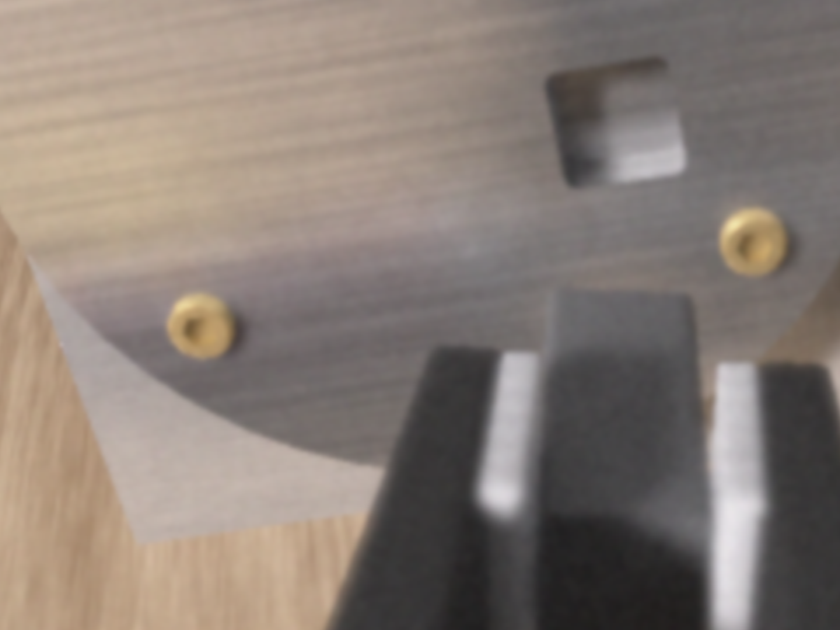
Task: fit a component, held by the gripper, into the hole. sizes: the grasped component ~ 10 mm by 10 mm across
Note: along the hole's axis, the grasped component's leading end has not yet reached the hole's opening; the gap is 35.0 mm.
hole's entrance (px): (615, 124)
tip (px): (618, 355)
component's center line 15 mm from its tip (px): (620, 470)
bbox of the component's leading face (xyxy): [544, 288, 694, 419]
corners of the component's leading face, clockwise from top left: (547, 288), (694, 292), (686, 419), (544, 415)
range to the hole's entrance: 16.2 cm
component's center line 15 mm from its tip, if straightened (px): (614, 470)
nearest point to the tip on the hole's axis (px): (607, 316)
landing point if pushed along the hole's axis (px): (624, 157)
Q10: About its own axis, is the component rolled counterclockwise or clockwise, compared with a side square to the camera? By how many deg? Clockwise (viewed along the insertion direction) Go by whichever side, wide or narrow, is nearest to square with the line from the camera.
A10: 3 deg clockwise
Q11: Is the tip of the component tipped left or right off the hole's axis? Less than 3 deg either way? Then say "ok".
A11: ok
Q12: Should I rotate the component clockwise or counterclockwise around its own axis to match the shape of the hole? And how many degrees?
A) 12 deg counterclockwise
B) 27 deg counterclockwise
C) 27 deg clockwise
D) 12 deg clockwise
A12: A
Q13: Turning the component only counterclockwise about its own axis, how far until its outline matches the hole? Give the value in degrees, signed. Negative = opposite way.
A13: 12
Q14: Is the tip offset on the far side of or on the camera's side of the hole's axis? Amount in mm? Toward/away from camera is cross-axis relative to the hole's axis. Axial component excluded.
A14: 3 mm to the far side
